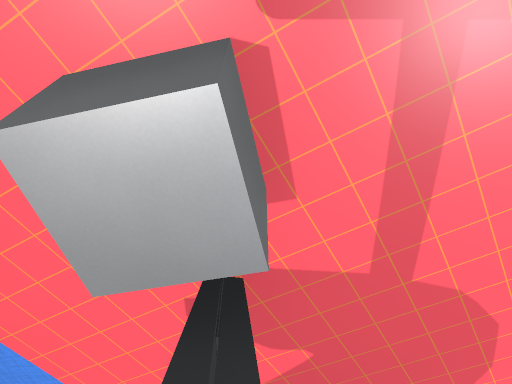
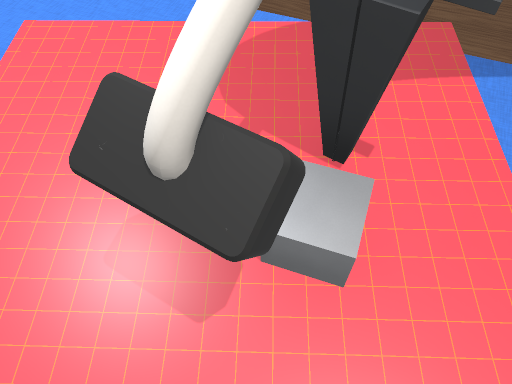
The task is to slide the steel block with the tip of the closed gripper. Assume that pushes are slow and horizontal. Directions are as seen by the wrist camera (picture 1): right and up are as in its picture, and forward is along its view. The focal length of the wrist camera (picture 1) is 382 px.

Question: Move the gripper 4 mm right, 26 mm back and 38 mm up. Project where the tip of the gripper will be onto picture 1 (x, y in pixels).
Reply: (230, 186)

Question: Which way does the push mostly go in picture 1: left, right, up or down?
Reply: up

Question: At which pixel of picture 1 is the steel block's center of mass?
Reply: (160, 168)

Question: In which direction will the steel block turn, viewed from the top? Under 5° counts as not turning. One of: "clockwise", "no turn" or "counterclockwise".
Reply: counterclockwise
